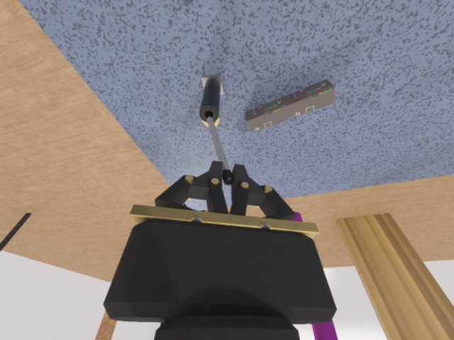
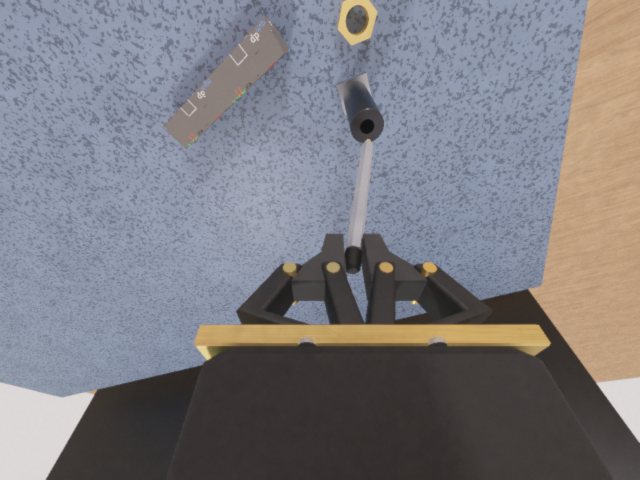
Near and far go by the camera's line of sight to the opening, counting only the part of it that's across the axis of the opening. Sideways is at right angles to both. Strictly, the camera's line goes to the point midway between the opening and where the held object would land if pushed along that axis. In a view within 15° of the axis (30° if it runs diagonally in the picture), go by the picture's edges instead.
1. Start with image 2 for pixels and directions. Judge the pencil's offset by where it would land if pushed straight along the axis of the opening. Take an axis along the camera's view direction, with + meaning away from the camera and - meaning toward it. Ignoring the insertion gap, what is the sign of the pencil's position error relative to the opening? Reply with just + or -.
+
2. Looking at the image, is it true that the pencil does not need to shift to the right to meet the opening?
No
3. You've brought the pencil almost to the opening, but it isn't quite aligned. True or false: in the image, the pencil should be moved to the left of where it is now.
False
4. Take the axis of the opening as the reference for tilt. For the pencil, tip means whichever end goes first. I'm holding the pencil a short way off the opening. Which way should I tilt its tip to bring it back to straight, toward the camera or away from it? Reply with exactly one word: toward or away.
away
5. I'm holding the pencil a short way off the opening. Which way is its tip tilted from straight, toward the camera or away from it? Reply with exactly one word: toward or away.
toward
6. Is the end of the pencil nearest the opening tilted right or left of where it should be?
right
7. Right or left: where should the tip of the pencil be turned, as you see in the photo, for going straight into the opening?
left
